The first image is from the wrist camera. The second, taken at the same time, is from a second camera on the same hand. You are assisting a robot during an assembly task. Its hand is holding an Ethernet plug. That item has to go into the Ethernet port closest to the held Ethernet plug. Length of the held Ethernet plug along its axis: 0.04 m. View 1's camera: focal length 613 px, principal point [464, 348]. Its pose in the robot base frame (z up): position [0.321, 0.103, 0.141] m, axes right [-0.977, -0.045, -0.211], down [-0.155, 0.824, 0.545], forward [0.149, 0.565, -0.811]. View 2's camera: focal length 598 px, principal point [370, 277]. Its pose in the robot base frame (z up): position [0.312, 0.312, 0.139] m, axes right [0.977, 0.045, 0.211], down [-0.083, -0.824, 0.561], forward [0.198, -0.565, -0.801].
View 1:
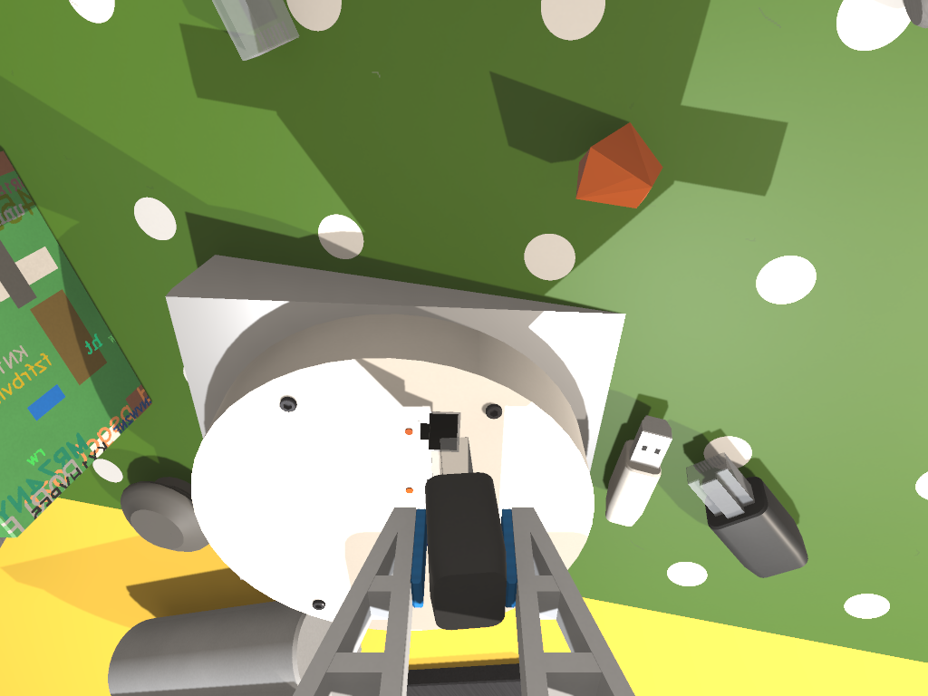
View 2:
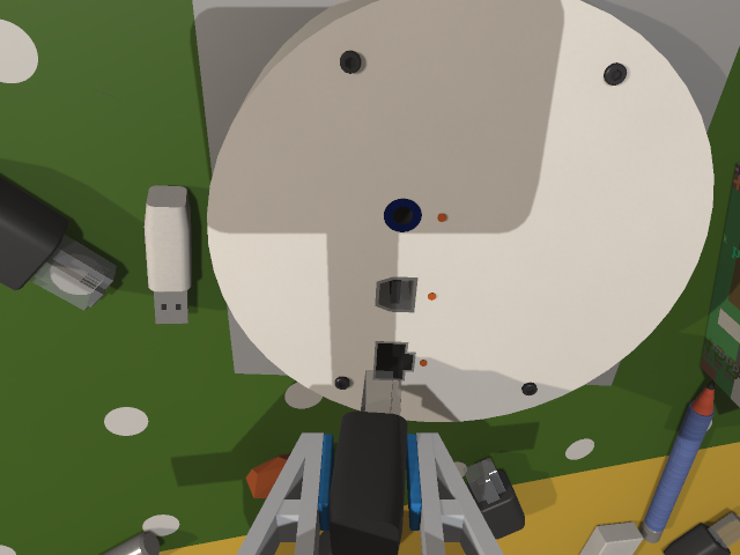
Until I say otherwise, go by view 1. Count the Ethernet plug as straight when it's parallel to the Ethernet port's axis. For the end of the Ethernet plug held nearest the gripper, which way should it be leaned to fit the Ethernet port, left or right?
left
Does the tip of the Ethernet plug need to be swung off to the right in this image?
Yes.
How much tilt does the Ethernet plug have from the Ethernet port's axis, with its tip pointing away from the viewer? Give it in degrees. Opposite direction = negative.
3
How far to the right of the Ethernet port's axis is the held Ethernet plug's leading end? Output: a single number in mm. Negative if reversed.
3
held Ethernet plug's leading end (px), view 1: [454, 455]
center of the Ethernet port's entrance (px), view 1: [443, 432]
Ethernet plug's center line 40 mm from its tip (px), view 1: [470, 601]
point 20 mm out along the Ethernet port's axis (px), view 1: [440, 492]
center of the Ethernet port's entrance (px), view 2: [390, 361]
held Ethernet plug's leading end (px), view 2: [379, 386]
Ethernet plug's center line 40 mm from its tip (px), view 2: [364, 541]
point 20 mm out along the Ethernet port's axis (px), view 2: [392, 420]
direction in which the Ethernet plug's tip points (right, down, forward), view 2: [0.09, -0.61, 0.79]
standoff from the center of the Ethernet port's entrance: 9 mm
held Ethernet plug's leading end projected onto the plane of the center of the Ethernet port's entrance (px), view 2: [378, 362]
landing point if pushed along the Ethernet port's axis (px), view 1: [454, 431]
